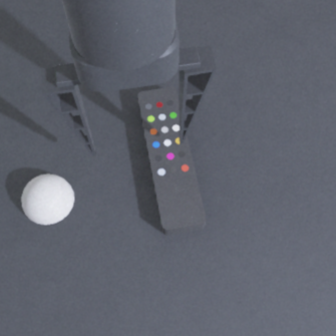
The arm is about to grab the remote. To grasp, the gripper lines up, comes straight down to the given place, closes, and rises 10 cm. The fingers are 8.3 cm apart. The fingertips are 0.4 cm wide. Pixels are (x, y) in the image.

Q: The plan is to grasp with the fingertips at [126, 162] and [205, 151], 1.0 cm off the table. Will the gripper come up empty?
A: No
